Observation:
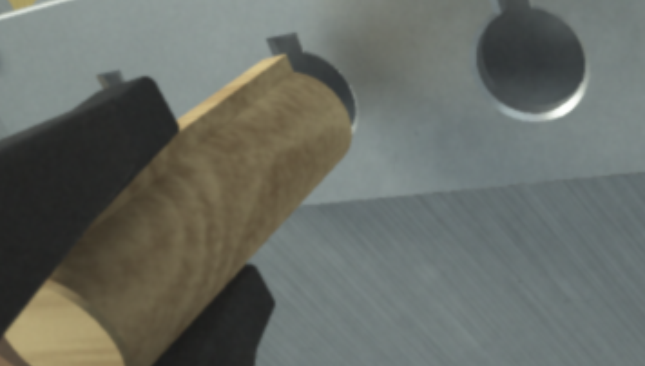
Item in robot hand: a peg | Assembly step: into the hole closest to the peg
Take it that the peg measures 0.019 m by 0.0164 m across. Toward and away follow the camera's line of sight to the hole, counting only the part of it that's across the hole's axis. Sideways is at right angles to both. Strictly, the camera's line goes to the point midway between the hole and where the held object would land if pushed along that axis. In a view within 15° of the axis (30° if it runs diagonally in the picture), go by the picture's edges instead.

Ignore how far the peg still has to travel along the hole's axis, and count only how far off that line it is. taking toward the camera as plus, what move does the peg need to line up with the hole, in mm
-4.6 mm

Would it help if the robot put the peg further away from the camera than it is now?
Yes

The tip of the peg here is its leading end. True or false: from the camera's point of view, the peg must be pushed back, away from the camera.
True

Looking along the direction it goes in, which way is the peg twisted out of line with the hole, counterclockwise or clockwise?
It's twisted 2° counterclockwise out of line.

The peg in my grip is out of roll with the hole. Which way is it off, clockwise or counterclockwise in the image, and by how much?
Counterclockwise, by 2°.
